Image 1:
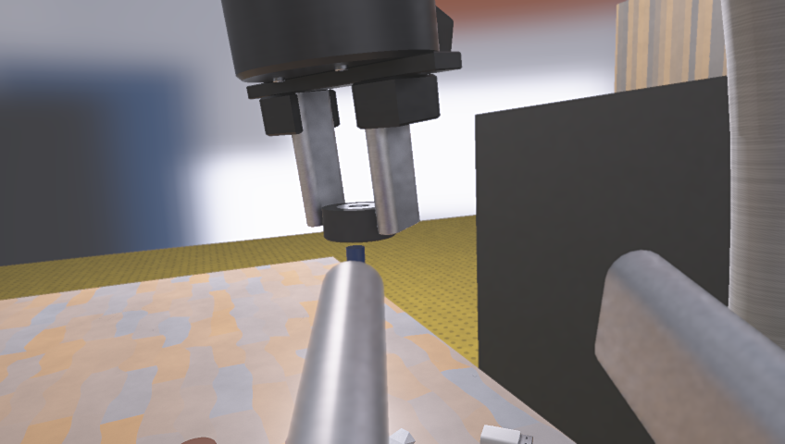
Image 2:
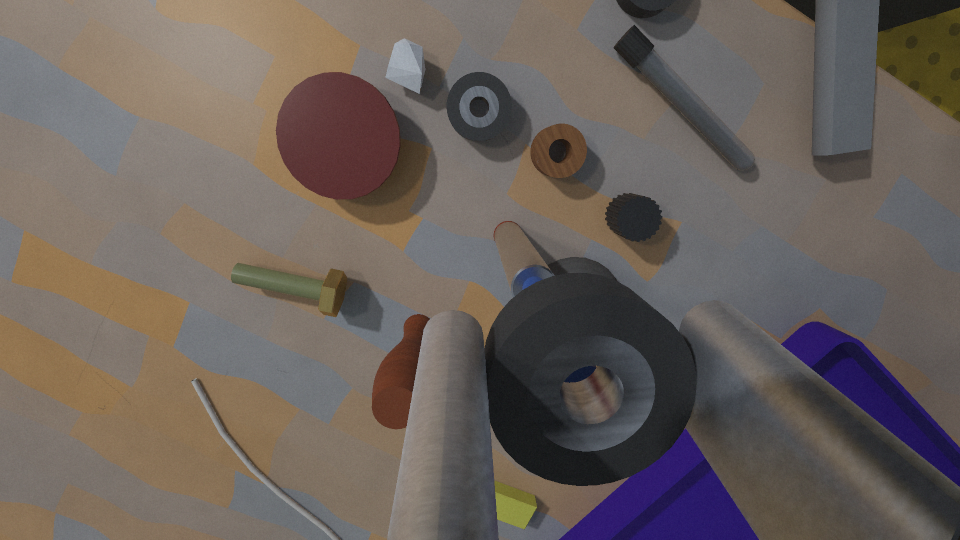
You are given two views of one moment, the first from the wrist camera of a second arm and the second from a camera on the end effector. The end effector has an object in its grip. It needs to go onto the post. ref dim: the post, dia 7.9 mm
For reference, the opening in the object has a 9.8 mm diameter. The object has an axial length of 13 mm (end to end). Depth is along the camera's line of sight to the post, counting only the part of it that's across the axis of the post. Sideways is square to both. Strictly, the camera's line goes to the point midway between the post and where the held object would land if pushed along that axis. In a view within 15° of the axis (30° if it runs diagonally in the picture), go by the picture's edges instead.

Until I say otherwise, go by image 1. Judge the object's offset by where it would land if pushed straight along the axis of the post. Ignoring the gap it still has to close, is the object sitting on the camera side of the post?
No
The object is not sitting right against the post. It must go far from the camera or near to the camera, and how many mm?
Near to the camera, by 7 mm.
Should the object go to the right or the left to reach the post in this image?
The left
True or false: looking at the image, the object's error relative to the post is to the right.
True
